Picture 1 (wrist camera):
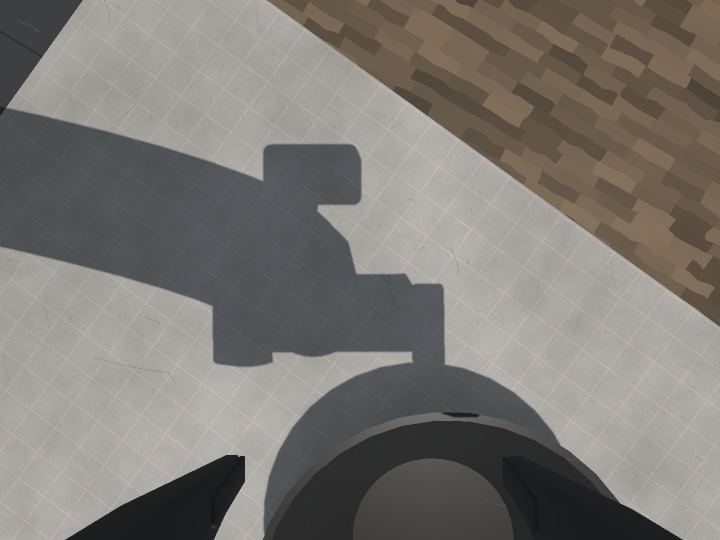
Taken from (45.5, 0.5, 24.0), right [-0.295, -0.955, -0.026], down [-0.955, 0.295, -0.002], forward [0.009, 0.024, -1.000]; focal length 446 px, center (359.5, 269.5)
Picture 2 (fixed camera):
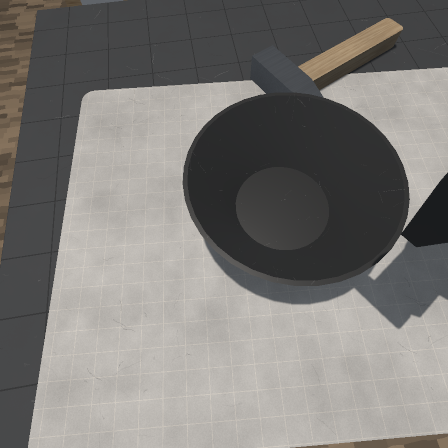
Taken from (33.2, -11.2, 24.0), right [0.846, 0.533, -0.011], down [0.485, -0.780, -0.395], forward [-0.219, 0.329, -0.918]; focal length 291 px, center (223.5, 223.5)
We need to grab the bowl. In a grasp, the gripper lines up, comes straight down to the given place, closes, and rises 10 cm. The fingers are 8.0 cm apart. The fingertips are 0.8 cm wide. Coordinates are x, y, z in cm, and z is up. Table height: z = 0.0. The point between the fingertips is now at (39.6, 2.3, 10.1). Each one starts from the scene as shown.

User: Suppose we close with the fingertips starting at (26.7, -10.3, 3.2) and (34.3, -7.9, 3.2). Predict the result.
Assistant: The fingers miss it, and close on air.

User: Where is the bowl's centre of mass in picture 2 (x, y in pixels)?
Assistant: (286, 195)

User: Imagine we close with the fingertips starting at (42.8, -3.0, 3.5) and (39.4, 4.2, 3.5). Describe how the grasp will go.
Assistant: A finger hits the bowl on the way in.
